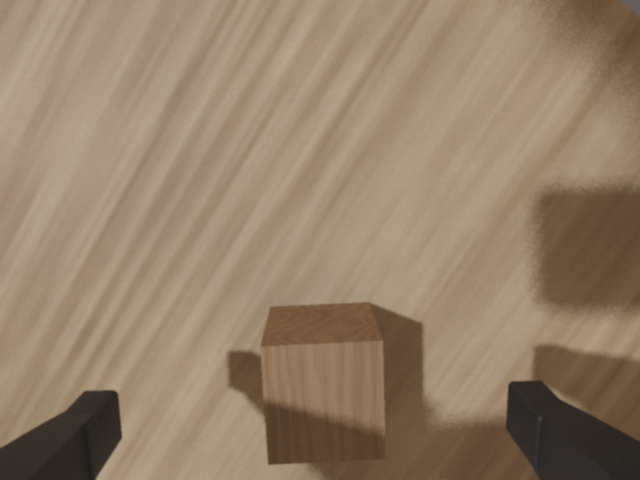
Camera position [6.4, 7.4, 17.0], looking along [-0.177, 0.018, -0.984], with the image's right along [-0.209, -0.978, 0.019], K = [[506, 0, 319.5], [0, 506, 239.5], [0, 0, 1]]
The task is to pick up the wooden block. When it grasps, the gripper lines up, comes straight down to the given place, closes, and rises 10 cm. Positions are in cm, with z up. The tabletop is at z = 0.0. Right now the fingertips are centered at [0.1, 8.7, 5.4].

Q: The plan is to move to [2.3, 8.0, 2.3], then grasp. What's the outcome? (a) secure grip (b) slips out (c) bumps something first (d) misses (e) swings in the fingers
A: d

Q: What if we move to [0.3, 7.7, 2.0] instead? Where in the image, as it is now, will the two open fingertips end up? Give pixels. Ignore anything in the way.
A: [190, 345] and [496, 338]

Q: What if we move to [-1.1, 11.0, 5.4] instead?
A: [43, 475] and [421, 466]

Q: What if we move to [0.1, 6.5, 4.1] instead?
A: [217, 375] and [569, 368]
